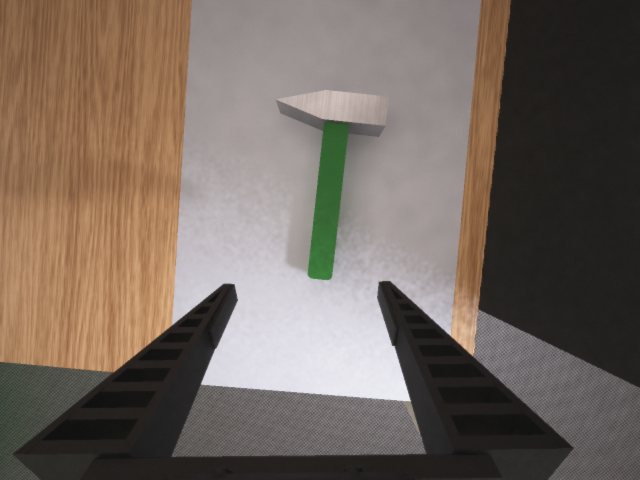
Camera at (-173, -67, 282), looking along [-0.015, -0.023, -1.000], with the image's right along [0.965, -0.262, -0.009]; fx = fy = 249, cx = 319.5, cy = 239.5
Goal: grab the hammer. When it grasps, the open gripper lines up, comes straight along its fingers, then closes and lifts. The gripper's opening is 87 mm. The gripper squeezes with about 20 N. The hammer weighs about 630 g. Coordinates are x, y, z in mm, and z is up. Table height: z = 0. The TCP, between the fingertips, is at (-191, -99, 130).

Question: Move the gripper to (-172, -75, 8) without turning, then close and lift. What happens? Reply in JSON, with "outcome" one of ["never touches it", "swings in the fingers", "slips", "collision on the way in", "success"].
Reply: {"outcome": "swings in the fingers"}

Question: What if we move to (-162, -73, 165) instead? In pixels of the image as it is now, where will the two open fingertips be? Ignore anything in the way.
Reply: (255, 240) and (440, 236)

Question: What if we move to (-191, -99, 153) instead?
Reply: (221, 303) and (388, 300)

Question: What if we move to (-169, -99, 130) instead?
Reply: (271, 282) and (412, 280)

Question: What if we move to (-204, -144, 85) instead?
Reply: (254, 337) and (363, 335)

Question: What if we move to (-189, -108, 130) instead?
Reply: (243, 304) and (384, 302)

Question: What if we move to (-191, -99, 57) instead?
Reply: (264, 273) and (359, 271)

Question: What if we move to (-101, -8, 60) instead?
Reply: (333, 147) and (432, 145)

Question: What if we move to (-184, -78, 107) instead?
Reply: (249, 253) and (373, 251)
